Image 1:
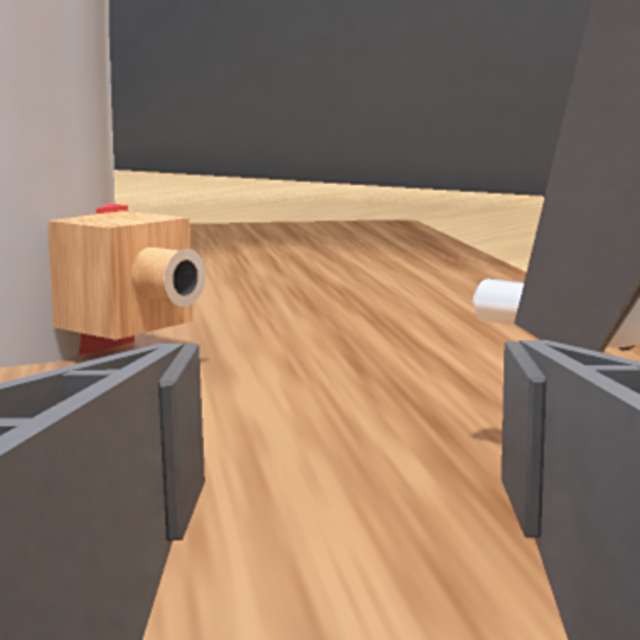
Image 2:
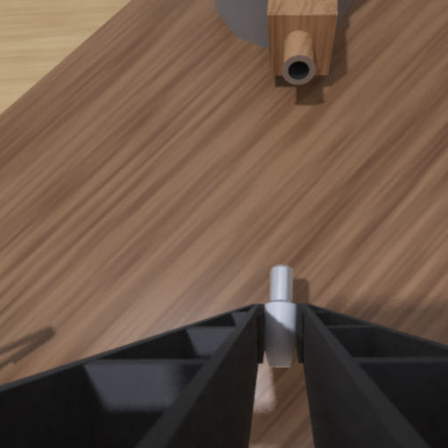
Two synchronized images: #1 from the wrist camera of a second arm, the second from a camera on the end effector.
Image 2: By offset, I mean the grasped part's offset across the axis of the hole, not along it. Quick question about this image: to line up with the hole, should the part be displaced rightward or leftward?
It should be displaced rightward.
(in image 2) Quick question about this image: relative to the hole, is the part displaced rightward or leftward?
It's displaced leftward.
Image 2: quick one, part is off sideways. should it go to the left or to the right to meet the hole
to the right
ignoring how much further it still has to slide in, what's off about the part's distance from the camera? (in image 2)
it's too close
